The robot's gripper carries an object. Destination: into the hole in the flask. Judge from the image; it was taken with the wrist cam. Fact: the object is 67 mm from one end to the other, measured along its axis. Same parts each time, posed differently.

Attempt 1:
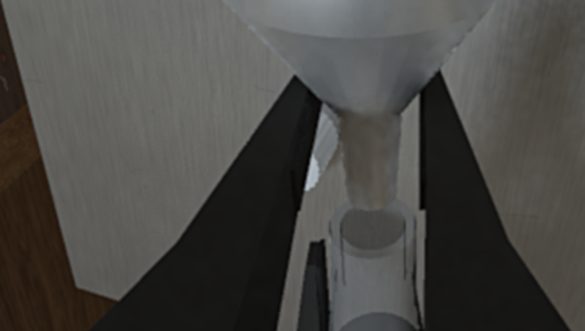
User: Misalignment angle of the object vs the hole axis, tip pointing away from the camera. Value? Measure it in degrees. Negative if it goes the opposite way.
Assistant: 0
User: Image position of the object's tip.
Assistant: (371, 193)
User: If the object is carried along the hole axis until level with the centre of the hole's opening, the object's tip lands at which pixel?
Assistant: (372, 224)

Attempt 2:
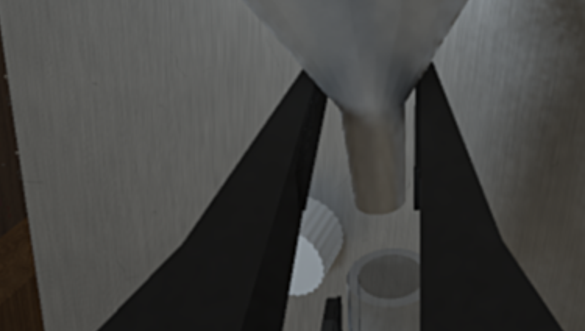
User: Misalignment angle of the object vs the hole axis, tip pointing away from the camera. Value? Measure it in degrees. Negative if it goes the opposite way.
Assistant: -1
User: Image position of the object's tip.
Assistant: (380, 200)
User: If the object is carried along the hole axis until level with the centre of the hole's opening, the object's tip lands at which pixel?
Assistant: (381, 279)

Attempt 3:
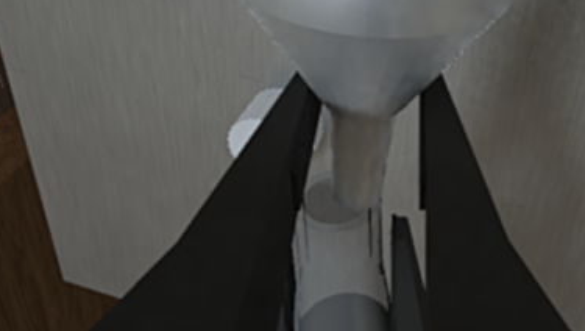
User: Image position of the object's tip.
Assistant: (356, 193)
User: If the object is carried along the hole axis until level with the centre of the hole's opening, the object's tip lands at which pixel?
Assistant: (357, 198)

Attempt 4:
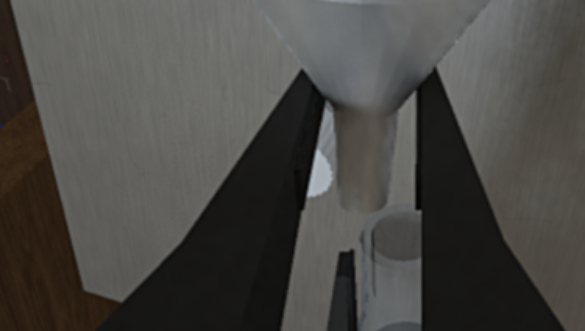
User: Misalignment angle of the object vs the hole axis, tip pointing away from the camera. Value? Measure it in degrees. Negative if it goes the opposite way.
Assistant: -7
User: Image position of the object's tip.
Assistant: (363, 198)
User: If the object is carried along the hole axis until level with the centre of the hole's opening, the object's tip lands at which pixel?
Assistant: (364, 235)

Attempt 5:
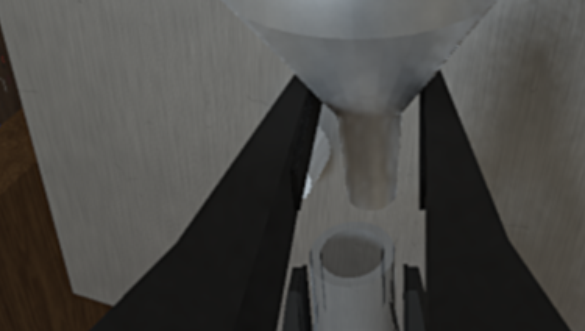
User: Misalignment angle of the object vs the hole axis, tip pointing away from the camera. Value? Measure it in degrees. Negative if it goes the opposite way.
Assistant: 0
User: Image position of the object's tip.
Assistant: (372, 192)
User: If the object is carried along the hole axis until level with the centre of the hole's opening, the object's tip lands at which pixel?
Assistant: (373, 255)

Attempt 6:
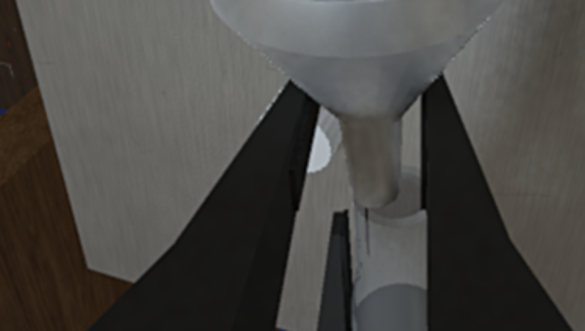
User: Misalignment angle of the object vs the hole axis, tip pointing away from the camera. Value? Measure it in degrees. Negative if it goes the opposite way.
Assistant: 3
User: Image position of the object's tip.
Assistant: (375, 189)
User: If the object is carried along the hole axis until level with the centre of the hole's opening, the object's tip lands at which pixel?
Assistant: (375, 199)

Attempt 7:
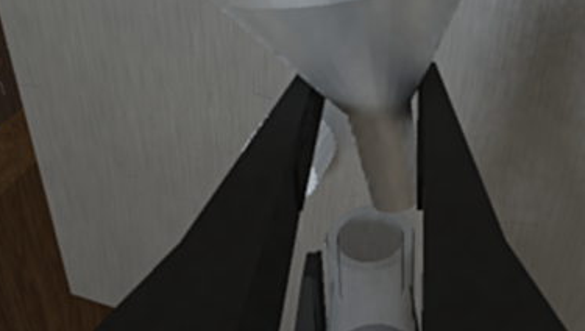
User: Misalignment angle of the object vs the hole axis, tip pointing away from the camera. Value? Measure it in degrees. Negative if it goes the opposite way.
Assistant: -7
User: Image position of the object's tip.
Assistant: (396, 197)
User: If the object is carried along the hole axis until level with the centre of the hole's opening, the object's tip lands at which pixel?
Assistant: (396, 236)
